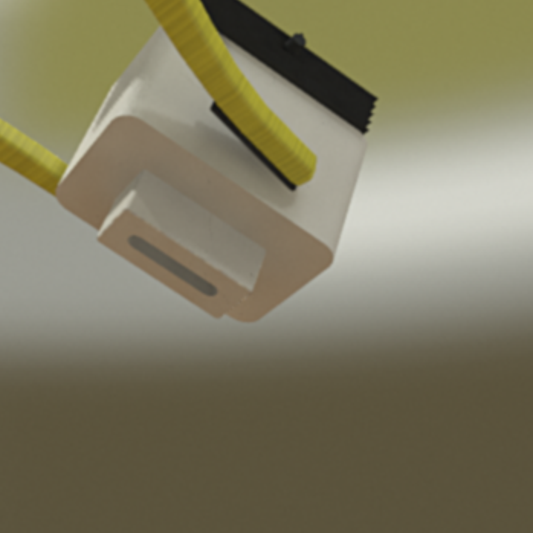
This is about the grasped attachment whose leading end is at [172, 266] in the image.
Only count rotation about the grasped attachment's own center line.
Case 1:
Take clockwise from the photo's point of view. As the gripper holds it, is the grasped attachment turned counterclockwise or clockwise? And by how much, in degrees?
counterclockwise, 12°

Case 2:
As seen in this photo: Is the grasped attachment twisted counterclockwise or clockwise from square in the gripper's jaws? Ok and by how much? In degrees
counterclockwise, 12°

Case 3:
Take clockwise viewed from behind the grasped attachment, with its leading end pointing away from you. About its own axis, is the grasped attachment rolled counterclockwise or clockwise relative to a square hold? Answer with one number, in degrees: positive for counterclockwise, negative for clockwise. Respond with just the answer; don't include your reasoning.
-12

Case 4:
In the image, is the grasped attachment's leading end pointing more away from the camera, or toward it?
toward
